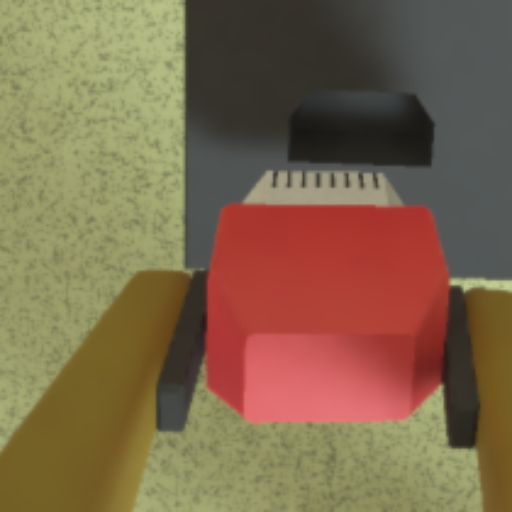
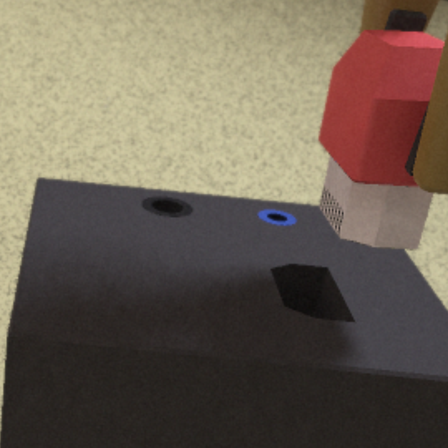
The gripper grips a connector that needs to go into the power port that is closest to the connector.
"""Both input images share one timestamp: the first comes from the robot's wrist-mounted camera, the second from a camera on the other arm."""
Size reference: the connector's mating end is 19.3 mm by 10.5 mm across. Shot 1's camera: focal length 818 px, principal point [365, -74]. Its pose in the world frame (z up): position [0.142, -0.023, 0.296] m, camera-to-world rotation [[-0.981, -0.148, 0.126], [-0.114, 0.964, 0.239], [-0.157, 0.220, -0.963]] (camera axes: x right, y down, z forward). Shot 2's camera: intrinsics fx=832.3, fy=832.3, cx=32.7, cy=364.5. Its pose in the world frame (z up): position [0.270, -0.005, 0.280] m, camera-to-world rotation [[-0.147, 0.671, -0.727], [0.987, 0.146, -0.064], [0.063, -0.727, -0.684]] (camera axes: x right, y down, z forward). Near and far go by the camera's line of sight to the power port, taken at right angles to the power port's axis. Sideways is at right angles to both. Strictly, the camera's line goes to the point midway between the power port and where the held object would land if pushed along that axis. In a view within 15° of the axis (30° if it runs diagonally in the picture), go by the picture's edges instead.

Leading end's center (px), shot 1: [323, 211]
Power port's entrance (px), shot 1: [361, 128]
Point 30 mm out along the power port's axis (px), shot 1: [364, 270]
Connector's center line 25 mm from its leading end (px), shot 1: [328, 360]
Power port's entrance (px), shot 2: [308, 290]
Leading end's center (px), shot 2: [362, 224]
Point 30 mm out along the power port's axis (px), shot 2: [360, 112]
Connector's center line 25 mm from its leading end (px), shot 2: [404, 55]
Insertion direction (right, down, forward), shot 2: [-0.08, 0.83, 0.55]
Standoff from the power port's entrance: 14.3 mm
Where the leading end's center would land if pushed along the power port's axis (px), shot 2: [337, 305]
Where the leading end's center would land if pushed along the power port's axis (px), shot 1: [326, 151]

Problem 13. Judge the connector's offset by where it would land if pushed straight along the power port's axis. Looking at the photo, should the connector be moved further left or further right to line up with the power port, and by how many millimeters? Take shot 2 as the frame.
Further left, 5.0 mm

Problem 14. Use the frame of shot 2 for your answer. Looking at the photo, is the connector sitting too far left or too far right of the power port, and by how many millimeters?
Too far right, 5.0 mm

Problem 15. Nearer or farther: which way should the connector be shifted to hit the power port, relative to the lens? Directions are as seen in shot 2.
Farther

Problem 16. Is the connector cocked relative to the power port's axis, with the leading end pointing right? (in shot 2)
Yes

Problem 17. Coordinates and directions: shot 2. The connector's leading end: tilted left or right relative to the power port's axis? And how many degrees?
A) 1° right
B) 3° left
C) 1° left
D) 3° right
D
